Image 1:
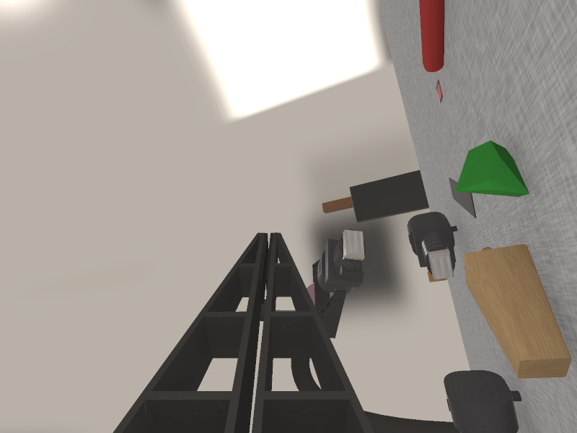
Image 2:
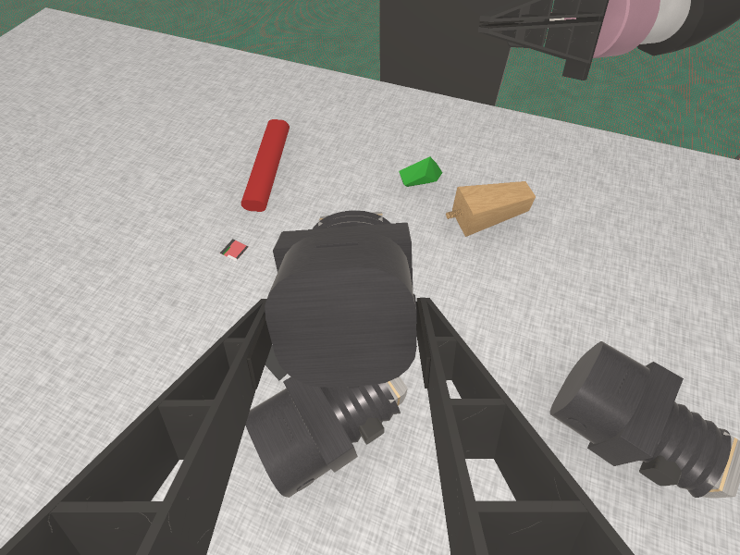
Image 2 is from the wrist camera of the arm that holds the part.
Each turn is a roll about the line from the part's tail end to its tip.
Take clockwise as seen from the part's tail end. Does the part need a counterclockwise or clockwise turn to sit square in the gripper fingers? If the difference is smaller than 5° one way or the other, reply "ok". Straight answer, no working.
ok
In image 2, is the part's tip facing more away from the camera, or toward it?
Away
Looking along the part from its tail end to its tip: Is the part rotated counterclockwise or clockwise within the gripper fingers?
Counterclockwise
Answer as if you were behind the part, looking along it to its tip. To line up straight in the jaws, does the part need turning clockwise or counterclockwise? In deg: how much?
4° clockwise
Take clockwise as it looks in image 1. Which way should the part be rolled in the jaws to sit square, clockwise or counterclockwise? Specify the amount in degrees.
4° counterclockwise
